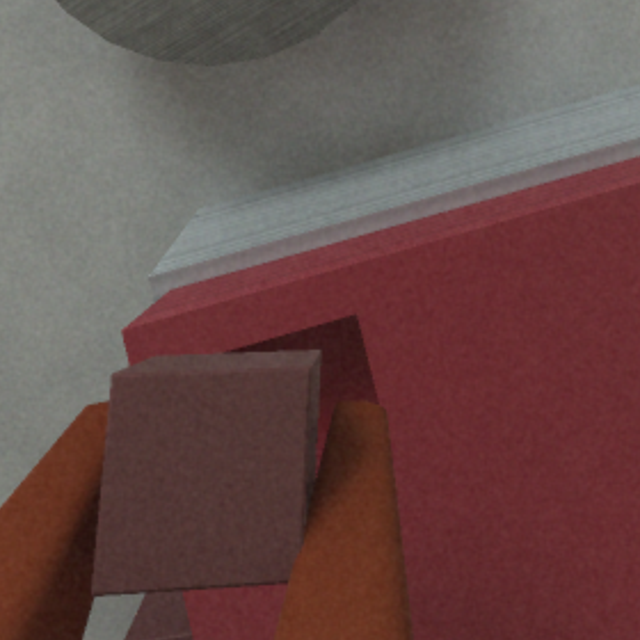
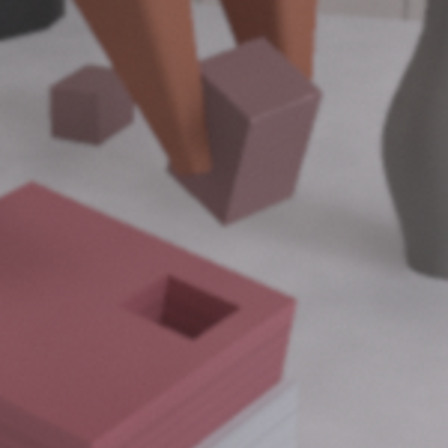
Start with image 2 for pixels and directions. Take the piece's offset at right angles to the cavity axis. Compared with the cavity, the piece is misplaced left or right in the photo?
Right
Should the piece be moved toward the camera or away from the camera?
away from the camera
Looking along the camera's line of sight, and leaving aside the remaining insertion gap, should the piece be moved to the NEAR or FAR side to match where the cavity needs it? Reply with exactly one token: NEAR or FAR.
FAR
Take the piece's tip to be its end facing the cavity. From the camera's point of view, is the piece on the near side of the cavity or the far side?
The near side.
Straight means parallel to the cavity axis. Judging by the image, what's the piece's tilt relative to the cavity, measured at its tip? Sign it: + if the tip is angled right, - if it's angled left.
-3°
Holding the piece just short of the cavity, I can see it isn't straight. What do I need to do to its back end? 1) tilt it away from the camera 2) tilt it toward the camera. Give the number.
1
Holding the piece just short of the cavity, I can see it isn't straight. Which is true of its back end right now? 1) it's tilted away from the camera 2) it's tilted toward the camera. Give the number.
2
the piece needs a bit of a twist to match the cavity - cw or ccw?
ccw
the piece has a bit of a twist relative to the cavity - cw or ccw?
cw
